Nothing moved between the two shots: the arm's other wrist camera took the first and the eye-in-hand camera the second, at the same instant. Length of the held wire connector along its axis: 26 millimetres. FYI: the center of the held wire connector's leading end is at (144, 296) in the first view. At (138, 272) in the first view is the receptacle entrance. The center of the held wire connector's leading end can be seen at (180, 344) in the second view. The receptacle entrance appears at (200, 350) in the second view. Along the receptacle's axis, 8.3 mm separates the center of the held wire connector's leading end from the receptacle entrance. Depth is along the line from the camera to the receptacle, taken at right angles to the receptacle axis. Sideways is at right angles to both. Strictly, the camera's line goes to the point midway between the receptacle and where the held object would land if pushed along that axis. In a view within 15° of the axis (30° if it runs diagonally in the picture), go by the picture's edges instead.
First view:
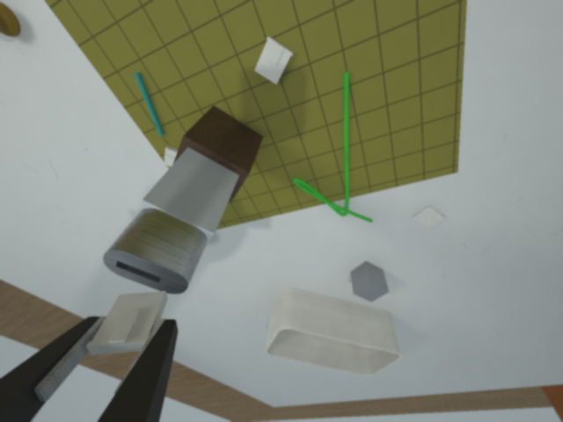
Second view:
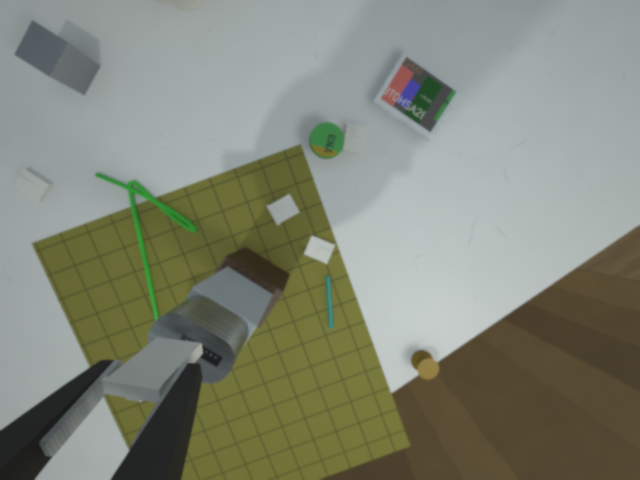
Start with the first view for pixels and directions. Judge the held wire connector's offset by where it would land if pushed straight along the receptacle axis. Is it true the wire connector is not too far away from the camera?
No

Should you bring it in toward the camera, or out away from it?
In toward the camera

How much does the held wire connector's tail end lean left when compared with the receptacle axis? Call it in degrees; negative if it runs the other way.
-3.2

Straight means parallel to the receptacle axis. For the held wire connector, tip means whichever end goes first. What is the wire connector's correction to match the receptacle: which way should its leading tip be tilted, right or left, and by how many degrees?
Right, 3.2 degrees

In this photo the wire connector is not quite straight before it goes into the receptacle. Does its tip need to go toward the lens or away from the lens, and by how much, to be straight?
Toward the lens, 15.7°

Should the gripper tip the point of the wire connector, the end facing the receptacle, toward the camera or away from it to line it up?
Toward the camera

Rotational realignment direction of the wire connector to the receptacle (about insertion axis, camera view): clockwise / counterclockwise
clockwise

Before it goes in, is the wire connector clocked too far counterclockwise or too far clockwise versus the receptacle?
counterclockwise
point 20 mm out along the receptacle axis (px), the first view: (113, 311)
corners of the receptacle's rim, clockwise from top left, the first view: (117, 260), (161, 277), (158, 282), (115, 266)
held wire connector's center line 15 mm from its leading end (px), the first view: (131, 323)
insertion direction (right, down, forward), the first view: [0.09, -0.64, 0.76]
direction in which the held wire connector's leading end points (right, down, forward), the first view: [-0.11, -0.48, 0.87]
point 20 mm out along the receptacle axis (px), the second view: (179, 375)
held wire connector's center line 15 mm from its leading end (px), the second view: (154, 369)
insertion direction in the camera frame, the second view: [-0.03, -0.09, 1.00]
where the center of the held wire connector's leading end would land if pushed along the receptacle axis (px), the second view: (188, 336)
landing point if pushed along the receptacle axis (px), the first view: (153, 281)

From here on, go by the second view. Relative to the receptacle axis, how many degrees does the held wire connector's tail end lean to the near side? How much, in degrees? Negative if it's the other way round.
-15.9

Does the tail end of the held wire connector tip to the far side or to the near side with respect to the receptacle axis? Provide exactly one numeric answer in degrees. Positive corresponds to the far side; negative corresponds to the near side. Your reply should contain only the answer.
15.9

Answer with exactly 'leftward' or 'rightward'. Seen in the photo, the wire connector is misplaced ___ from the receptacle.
leftward

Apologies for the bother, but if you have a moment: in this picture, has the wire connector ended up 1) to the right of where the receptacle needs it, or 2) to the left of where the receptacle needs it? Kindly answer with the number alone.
2
